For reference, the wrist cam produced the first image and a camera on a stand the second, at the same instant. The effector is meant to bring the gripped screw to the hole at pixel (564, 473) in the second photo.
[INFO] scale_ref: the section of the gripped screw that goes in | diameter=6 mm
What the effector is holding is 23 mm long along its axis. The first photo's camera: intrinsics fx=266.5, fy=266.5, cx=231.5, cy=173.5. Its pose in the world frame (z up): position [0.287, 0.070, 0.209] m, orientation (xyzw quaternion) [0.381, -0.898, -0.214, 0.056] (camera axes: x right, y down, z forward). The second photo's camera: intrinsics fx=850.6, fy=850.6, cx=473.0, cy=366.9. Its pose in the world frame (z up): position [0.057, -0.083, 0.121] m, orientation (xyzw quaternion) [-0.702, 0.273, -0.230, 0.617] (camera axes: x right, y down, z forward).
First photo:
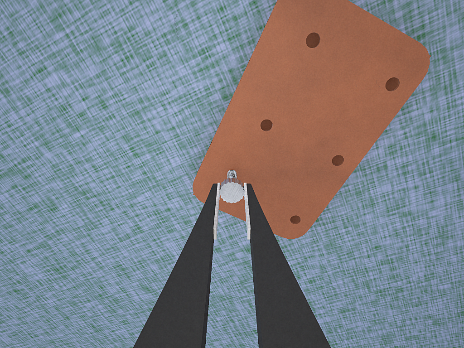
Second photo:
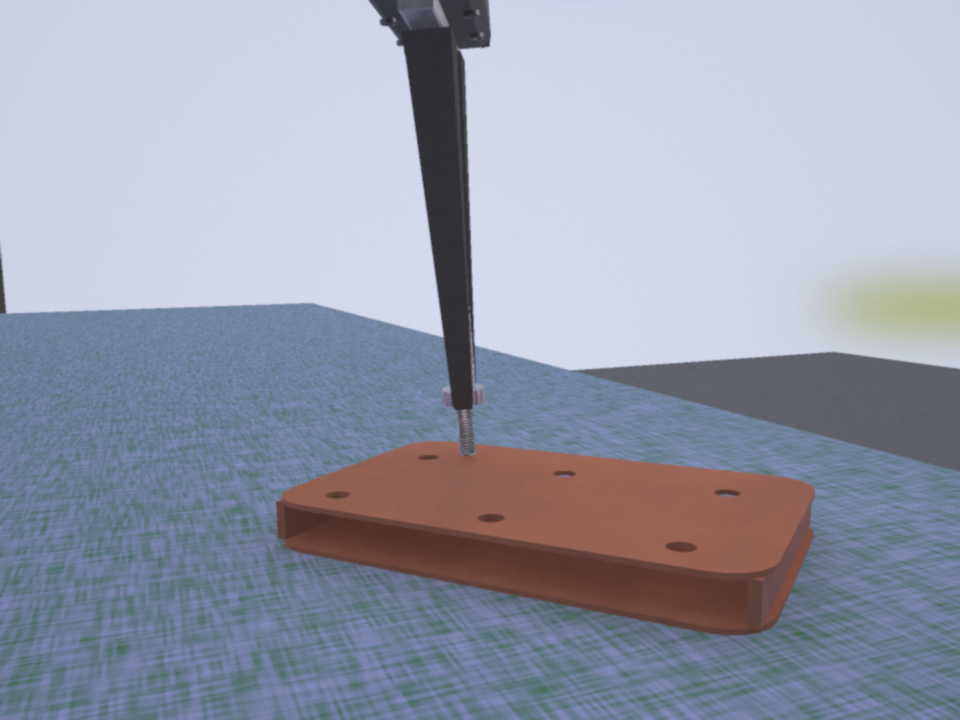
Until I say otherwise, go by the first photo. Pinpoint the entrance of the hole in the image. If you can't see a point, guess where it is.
(266, 125)
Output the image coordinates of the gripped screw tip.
(231, 173)
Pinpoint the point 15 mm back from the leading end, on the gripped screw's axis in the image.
(231, 185)
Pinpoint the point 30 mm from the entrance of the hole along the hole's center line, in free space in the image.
(269, 141)
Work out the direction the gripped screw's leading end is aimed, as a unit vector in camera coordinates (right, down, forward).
[0.00, -0.48, 0.88]
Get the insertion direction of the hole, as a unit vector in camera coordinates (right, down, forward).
[0.06, -0.43, 0.90]
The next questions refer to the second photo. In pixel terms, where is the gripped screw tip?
(467, 453)
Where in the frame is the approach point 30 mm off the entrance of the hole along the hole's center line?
(564, 378)
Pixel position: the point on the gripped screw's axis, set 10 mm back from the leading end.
(465, 425)
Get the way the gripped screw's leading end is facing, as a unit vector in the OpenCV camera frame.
[0.08, 0.98, 0.19]
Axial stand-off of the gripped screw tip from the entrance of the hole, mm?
2 mm
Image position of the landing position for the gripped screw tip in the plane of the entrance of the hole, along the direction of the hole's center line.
(467, 458)
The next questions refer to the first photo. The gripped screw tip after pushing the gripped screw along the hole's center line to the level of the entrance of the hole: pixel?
(232, 172)
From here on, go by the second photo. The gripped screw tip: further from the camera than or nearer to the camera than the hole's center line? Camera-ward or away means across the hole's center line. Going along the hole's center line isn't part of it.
further
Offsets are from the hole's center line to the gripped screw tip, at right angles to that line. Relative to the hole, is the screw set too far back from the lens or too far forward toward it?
Too far back from the lens, 21 mm.
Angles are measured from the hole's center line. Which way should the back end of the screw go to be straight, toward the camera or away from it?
Away from the camera, by 4°.
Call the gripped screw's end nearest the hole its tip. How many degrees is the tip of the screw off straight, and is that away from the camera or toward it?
4°, away from the camera
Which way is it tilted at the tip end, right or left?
right
